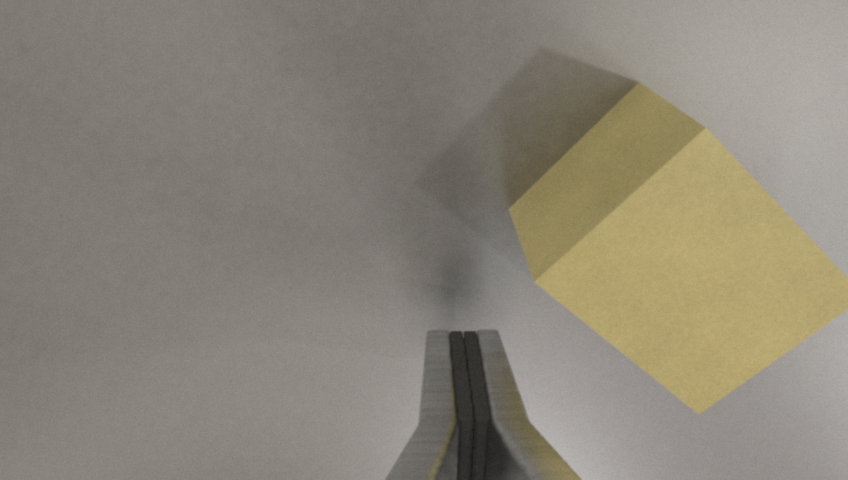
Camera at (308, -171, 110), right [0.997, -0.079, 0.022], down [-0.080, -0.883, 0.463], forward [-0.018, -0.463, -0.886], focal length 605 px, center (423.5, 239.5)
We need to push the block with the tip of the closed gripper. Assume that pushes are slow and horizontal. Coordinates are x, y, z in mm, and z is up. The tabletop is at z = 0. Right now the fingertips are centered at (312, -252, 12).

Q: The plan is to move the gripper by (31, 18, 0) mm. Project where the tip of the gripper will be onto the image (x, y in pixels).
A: (620, 278)

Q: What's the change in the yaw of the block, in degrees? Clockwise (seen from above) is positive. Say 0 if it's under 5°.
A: 0

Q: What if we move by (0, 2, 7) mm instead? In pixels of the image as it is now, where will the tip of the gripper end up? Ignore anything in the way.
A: (463, 384)
